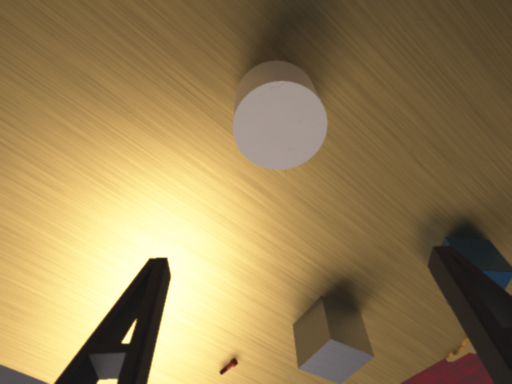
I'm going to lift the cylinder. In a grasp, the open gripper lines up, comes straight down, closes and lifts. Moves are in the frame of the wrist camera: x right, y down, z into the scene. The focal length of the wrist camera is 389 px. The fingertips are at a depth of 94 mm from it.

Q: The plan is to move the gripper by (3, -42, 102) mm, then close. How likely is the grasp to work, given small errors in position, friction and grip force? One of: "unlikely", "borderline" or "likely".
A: borderline
